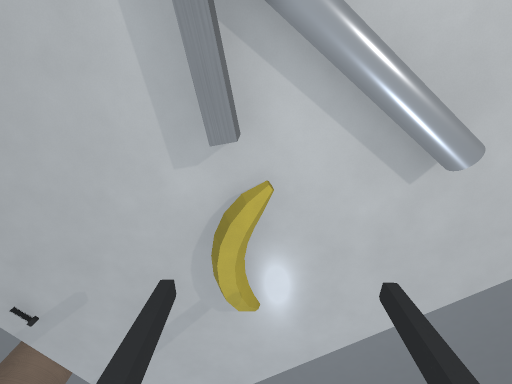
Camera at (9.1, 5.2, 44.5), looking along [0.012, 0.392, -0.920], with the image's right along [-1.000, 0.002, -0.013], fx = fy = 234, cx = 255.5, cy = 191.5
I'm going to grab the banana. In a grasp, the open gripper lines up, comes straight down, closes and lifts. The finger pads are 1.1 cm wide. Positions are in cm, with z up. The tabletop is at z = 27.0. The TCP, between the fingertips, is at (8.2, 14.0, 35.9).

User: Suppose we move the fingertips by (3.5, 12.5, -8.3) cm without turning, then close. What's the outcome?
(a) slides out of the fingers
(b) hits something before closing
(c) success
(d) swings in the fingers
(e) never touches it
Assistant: e

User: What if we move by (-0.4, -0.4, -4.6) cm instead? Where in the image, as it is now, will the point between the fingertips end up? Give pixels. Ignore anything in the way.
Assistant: (278, 229)

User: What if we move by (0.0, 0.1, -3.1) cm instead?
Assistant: (273, 250)

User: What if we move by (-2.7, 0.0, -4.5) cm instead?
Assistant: (313, 236)

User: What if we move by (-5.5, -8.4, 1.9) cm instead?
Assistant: (499, 106)
